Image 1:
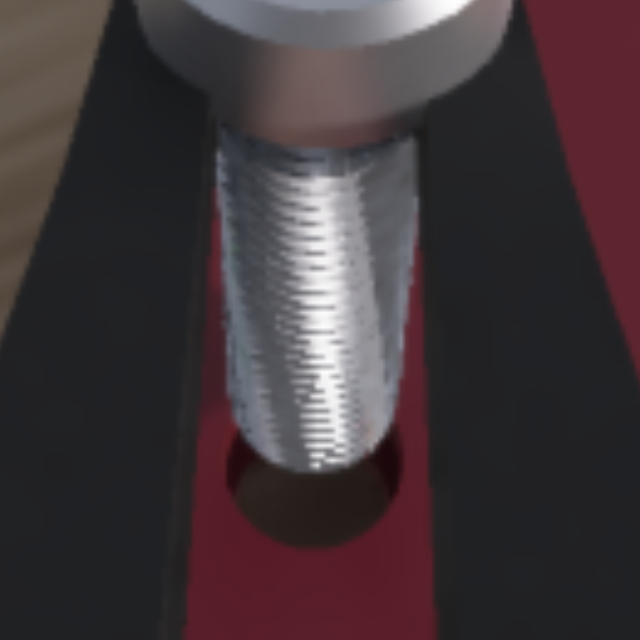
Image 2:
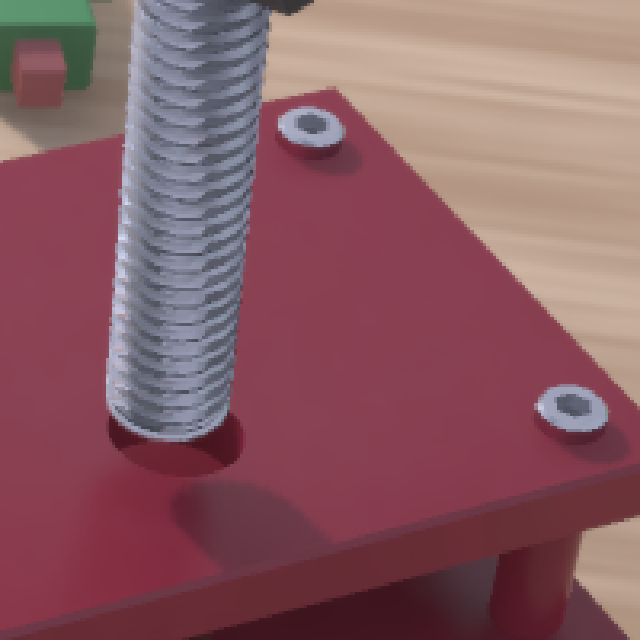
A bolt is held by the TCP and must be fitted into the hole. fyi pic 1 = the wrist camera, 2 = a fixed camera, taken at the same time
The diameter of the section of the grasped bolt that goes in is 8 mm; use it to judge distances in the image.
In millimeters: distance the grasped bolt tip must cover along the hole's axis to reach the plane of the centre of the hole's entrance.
3.8 mm
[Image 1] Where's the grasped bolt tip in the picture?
(313, 395)
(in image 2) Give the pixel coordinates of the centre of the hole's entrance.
(176, 432)
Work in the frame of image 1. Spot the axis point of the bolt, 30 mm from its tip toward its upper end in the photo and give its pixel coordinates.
(319, 131)
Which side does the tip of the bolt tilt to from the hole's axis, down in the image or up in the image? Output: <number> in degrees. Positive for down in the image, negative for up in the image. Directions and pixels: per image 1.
6
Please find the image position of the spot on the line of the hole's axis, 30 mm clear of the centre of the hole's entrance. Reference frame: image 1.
(315, 298)
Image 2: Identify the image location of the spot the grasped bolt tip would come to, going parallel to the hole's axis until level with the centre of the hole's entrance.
(160, 449)
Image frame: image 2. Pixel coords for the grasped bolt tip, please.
(167, 402)
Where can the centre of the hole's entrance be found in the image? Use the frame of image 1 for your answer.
(313, 456)
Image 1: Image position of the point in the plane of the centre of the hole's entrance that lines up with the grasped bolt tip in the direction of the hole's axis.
(313, 412)
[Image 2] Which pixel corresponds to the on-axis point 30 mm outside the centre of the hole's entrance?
(238, 38)
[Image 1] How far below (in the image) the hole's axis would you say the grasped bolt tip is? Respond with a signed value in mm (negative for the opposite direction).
-2.1
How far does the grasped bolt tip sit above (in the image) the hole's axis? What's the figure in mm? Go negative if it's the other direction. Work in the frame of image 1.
2.1
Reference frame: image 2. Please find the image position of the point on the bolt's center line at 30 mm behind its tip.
(201, 25)
